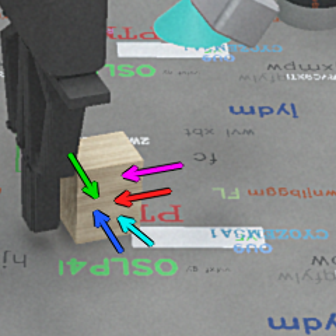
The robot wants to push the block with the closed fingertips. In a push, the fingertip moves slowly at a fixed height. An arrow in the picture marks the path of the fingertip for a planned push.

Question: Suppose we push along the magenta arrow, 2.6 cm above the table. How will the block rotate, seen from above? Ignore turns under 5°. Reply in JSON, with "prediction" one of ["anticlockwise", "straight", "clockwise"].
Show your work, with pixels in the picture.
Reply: The push goes from (180, 165) to (125, 175).
In the picture, it goes mostly left.
The center of mass is at (99, 187). Projected to the push's height, it's at (99, 179).
The push's line passes through the center of mass.
Pushing left, through the center of mass, slides it with almost no turn.
Answer: {"prediction": "straight"}
